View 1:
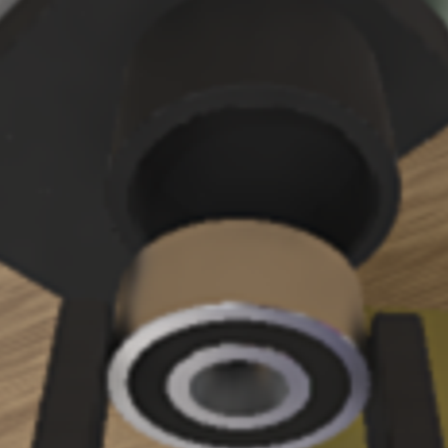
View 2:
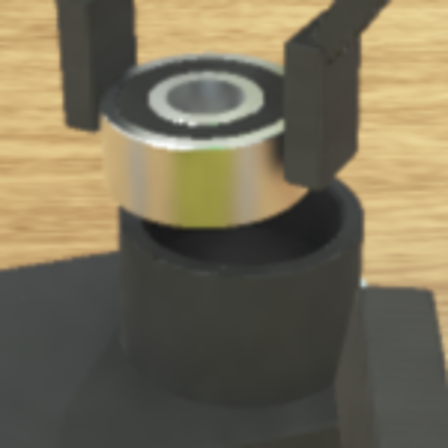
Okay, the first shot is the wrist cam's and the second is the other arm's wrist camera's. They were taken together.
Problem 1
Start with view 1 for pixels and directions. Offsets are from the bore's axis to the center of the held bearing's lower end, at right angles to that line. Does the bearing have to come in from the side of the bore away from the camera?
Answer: Yes

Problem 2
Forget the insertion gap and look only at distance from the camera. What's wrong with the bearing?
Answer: Too far from the camera.

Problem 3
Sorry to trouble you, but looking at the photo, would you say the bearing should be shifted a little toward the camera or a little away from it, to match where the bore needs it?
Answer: toward

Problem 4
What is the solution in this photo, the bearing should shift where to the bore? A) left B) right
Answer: B
